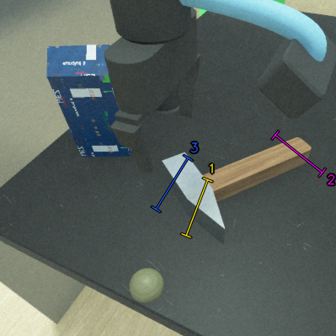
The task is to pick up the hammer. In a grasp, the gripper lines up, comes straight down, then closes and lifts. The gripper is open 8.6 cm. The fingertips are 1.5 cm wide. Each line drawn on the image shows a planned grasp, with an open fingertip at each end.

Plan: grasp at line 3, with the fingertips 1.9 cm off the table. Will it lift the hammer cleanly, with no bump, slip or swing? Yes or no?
No
